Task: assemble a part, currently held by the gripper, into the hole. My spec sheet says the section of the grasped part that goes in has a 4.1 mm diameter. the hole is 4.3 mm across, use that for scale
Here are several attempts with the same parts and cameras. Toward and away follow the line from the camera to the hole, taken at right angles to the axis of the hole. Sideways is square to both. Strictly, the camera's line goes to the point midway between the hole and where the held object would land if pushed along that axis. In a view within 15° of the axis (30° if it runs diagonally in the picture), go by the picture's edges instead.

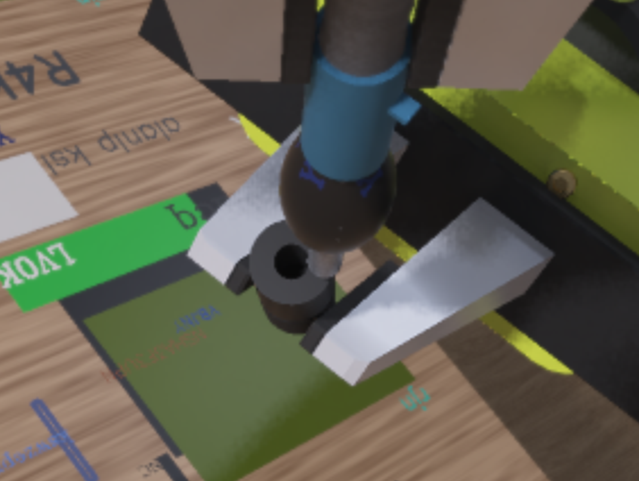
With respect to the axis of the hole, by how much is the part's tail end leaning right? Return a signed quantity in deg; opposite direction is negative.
5

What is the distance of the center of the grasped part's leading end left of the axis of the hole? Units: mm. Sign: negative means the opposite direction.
-4.0

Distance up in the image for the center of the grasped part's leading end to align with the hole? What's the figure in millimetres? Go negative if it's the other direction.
1.1

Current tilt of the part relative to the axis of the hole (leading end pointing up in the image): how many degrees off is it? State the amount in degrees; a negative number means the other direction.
-10

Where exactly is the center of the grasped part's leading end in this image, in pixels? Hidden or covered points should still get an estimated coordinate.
(324, 265)

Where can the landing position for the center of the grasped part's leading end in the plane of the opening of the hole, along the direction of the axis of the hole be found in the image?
(324, 270)

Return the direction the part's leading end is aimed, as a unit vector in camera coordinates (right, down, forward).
[-0.02, 0.19, 0.98]

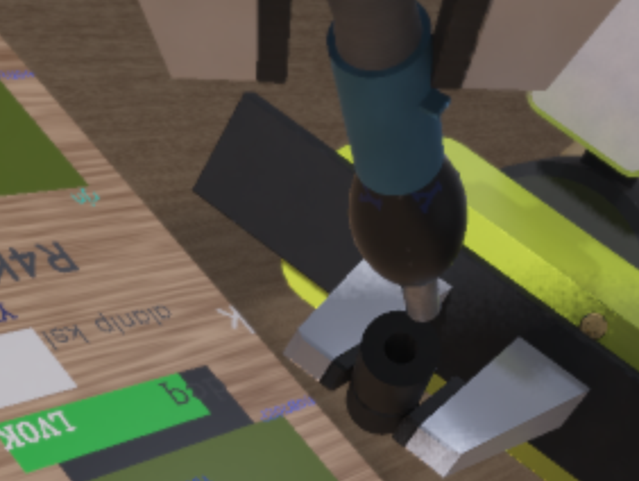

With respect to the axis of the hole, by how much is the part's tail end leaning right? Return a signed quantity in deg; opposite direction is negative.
-14

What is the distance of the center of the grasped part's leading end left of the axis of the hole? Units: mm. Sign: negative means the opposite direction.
-1.0

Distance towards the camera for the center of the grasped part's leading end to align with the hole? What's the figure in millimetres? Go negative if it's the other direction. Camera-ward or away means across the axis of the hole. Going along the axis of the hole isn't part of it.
-0.2

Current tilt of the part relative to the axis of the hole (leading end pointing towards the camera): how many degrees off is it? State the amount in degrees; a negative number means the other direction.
1

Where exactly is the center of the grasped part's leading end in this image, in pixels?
(424, 310)

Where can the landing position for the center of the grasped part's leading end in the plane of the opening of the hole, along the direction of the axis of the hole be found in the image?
(407, 352)

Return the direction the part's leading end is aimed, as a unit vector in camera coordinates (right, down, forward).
[0.20, 0.32, 0.93]

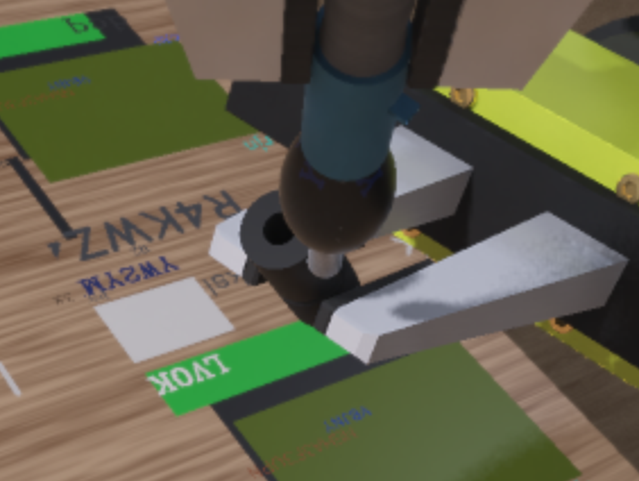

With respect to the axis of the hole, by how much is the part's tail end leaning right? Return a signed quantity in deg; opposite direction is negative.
18

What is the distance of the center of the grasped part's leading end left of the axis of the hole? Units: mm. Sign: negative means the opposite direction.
-5.9

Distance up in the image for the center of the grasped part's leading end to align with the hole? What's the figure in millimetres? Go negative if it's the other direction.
6.0

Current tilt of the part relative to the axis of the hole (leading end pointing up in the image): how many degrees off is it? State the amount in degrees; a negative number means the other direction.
0

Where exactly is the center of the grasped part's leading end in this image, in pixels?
(324, 265)

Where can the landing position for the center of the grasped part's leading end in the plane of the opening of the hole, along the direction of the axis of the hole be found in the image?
(327, 270)

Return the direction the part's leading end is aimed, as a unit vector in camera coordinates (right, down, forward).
[-0.02, 0.19, 0.98]

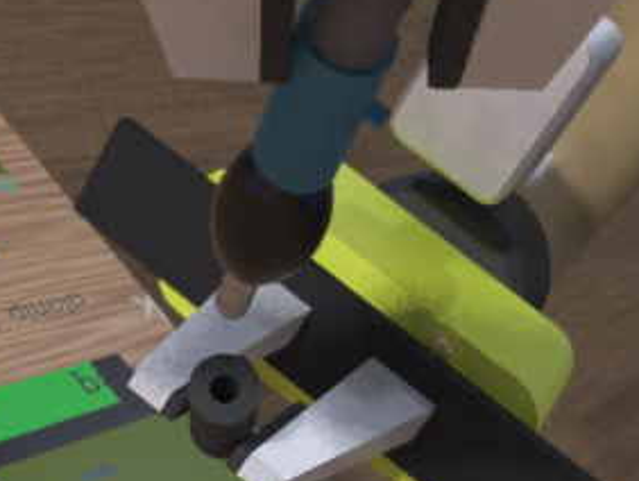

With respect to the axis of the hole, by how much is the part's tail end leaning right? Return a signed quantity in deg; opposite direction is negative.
10

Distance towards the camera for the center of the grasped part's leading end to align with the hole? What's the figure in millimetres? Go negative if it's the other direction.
1.0

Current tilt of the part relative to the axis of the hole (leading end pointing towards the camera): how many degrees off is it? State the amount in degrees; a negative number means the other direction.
9

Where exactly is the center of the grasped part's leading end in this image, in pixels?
(229, 308)

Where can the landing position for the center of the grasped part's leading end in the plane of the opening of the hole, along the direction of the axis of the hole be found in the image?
(224, 381)

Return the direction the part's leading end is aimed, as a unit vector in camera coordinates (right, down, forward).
[-0.24, 0.32, 0.91]

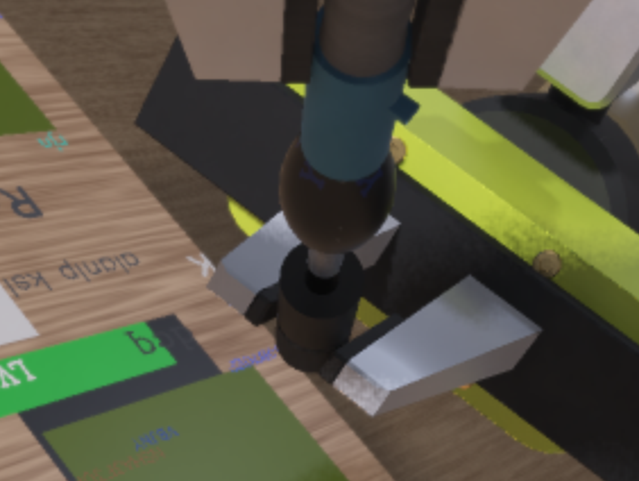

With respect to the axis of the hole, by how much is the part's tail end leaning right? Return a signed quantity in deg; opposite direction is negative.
0

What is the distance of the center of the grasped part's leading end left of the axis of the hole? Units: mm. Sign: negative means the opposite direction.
0.0

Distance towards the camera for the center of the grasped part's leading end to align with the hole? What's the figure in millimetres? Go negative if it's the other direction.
0.0

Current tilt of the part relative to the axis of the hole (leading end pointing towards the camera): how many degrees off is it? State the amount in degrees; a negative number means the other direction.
0

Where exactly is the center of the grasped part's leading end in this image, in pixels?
(324, 265)

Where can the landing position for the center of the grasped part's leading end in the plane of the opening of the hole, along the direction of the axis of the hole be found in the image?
(321, 278)

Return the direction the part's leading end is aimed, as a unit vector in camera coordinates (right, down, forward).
[-0.02, 0.19, 0.98]

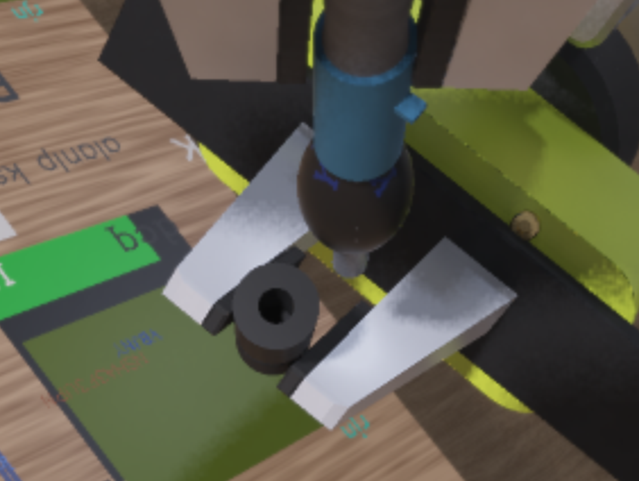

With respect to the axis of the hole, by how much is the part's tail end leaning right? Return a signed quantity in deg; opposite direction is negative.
-3

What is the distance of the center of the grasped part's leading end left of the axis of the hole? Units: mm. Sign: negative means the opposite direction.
-8.6

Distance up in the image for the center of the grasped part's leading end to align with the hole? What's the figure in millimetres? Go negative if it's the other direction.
-4.7

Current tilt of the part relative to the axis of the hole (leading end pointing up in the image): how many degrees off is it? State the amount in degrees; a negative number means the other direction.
-9

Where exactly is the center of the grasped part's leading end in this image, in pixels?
(349, 265)

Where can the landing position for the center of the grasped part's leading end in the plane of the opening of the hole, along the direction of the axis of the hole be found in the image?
(348, 267)

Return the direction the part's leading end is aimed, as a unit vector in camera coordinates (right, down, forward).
[0.04, 0.19, 0.98]

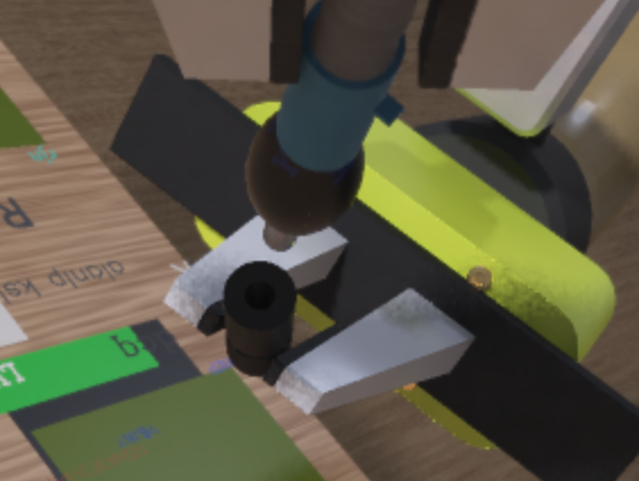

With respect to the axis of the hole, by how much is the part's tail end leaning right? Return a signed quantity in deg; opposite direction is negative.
6

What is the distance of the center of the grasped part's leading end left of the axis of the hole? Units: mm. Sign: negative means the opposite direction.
-2.1

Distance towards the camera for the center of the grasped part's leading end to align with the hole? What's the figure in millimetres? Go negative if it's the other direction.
-2.5

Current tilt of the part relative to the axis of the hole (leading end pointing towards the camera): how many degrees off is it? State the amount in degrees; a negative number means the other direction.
-4

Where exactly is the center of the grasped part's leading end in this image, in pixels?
(278, 238)

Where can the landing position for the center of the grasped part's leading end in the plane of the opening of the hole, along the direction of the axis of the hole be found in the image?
(273, 313)

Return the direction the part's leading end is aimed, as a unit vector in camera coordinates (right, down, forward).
[-0.13, 0.12, 0.99]

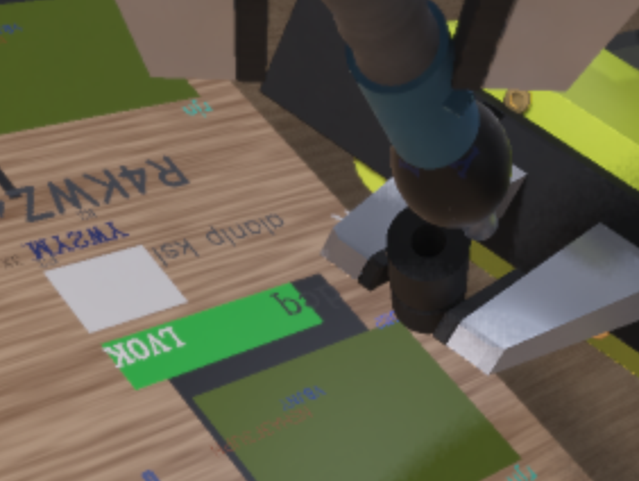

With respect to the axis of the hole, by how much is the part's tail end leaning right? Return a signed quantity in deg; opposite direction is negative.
-11

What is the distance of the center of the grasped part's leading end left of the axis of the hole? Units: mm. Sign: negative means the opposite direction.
-6.1

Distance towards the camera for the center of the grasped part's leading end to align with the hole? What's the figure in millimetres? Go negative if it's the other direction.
-0.3

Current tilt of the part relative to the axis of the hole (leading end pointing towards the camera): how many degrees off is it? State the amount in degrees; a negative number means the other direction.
-4

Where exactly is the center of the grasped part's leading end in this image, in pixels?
(481, 226)

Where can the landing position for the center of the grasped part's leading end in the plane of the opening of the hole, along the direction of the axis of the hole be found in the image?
(479, 244)

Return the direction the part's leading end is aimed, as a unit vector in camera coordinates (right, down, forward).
[0.32, 0.09, 0.94]
